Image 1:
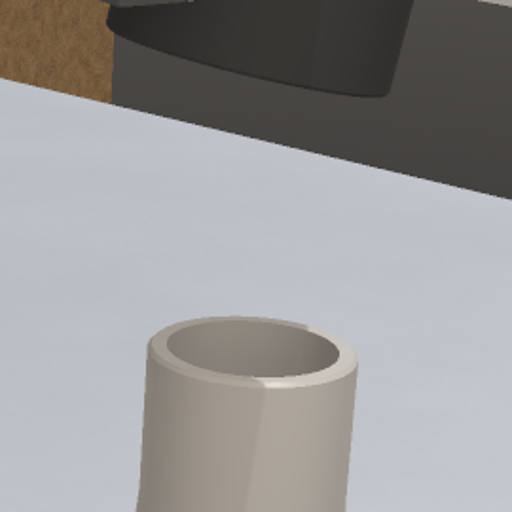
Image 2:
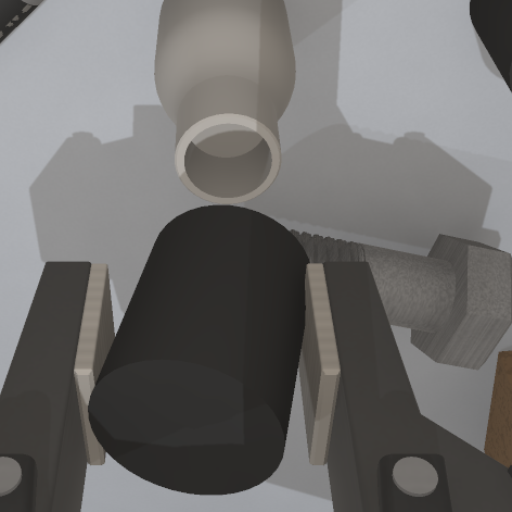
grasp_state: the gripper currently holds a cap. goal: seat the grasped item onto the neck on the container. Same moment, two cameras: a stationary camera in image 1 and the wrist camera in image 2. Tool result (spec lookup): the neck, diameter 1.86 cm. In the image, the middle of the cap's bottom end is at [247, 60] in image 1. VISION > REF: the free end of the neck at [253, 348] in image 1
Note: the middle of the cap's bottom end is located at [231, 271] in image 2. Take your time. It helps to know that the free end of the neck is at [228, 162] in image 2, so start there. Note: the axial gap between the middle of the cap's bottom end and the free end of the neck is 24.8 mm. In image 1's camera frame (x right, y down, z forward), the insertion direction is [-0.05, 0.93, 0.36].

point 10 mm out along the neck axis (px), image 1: [260, 238]
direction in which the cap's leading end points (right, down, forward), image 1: [-0.23, 0.94, 0.26]
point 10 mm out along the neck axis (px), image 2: [229, 195]
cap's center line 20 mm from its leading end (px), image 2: [204, 364]
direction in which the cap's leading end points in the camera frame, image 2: [0.20, -0.62, 0.76]
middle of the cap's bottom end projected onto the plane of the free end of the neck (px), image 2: [228, 179]
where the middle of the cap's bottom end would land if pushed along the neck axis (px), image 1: [228, 336]

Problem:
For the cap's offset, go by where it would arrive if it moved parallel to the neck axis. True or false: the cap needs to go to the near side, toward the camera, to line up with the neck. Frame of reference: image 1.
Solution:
True

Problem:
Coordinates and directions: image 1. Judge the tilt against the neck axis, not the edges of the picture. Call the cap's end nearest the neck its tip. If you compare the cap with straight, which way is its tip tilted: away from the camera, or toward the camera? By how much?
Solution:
Toward the camera, 6 degrees
